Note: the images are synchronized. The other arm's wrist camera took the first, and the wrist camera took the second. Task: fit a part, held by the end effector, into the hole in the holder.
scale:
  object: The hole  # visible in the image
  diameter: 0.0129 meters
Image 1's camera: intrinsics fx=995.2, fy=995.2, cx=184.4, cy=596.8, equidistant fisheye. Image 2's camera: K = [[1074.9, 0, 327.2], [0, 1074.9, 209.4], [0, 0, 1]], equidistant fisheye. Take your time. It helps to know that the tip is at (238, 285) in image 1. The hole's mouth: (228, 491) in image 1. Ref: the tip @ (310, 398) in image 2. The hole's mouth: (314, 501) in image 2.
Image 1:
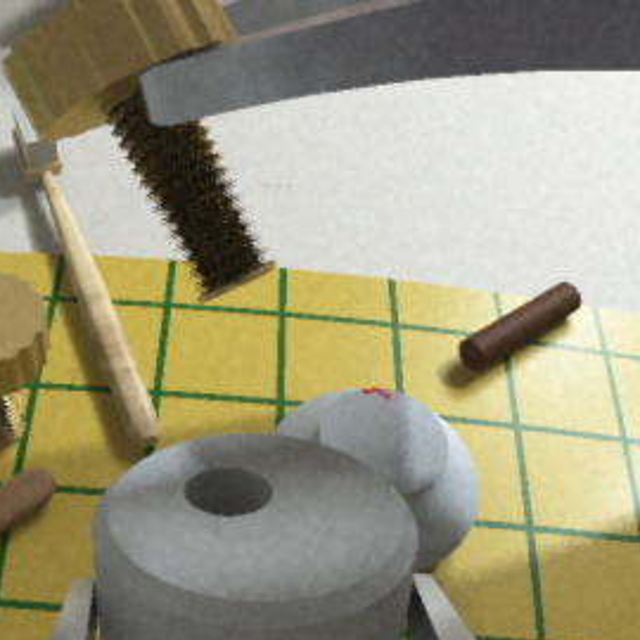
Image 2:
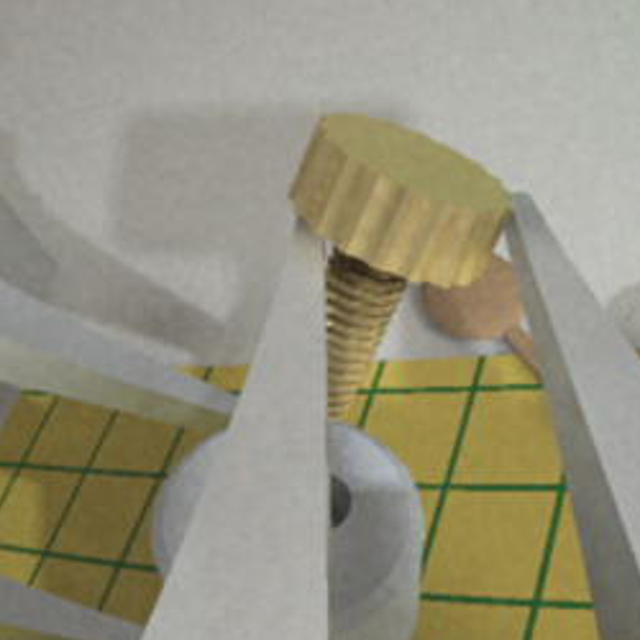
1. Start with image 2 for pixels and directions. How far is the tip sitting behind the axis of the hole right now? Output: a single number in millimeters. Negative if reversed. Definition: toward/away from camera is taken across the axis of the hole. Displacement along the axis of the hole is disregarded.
-1
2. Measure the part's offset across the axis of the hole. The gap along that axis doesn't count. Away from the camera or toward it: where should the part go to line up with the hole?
Away from it
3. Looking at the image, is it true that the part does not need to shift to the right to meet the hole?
Yes
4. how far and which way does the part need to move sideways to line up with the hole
1 mm left
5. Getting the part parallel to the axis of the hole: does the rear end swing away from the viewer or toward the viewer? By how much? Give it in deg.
20 deg toward
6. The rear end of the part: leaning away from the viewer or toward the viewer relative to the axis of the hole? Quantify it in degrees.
20 deg away
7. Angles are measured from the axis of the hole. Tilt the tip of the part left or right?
Right
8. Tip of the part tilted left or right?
Left
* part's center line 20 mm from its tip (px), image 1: (170, 149)
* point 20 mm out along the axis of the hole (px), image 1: (230, 366)
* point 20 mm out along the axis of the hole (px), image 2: (308, 435)
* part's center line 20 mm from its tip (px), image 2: (362, 284)
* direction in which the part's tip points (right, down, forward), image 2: [-0.37, 0.87, 0.34]
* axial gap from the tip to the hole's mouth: 31 mm
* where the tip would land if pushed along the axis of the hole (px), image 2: (320, 507)
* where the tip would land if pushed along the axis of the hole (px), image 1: (234, 486)
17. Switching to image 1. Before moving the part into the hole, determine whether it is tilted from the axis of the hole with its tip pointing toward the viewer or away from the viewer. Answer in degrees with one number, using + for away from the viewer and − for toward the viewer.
-18
